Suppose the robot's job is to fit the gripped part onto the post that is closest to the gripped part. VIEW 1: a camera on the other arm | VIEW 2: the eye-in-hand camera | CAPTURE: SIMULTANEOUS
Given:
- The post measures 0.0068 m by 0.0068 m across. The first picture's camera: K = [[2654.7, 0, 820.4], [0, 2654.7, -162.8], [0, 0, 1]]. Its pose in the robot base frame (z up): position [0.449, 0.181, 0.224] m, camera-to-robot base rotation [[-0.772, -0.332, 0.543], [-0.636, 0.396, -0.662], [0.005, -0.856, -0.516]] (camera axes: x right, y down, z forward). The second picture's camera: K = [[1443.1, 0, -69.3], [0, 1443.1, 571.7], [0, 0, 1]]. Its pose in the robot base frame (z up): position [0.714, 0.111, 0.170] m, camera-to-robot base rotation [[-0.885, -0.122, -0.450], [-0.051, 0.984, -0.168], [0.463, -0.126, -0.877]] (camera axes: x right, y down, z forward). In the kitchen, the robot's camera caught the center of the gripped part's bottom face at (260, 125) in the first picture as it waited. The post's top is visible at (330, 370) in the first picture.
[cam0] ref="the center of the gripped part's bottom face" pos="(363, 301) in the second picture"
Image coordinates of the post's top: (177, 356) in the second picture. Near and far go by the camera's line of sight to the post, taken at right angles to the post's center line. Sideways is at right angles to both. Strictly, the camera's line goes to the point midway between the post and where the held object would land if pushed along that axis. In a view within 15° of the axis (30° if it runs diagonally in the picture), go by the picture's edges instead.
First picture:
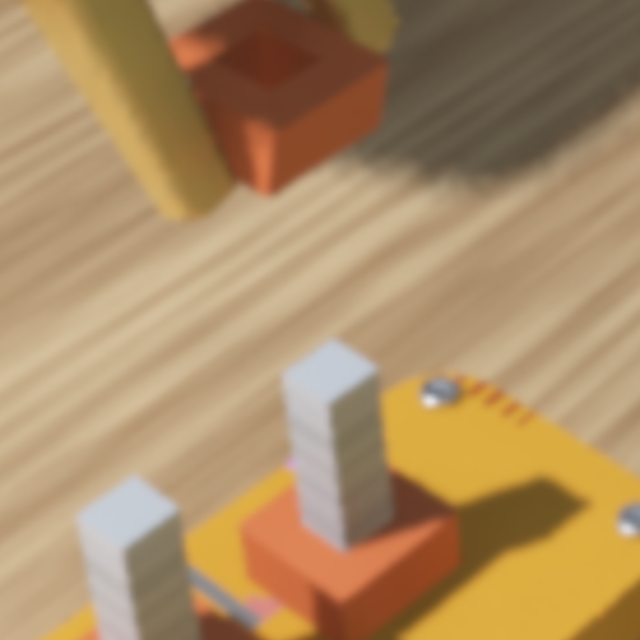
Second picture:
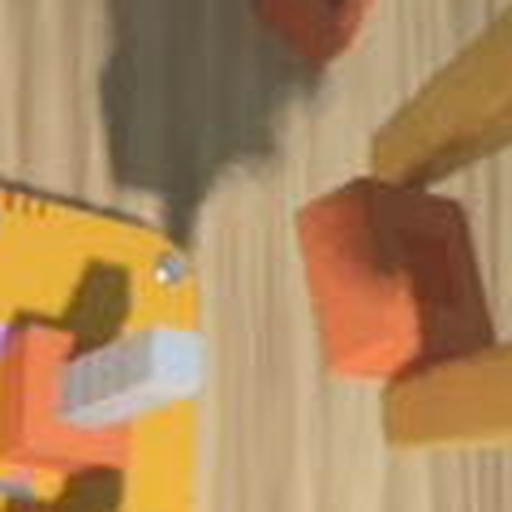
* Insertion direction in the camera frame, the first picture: [-0.01, 0.86, 0.52]
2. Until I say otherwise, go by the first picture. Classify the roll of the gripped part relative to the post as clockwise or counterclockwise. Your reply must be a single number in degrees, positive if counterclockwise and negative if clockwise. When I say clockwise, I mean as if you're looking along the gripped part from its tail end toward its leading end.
9
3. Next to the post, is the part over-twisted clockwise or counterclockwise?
counterclockwise
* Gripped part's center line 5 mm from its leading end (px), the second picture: (405, 280)
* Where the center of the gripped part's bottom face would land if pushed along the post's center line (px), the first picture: (293, 380)
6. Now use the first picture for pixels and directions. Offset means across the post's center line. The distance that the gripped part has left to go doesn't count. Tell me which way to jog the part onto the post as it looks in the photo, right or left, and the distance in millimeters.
Right, 3.8 millimeters
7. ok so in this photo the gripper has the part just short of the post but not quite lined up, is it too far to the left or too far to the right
too far to the left
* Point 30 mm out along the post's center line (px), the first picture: (302, 134)
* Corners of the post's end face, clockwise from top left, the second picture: (154, 323), (200, 334), (199, 389), (152, 379)
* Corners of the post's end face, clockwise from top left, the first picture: (282, 373), (333, 338), (378, 368), (327, 403)
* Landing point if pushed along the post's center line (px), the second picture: (163, 381)
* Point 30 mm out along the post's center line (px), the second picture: (361, 279)
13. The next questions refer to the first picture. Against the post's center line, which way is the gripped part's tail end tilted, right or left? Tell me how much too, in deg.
Right, 10 degrees
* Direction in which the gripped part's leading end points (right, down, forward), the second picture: [-0.56, 0.25, 0.79]
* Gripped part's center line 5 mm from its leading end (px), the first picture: (264, 82)
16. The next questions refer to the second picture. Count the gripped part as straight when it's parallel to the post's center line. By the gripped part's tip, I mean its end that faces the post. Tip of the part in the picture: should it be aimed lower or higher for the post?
higher
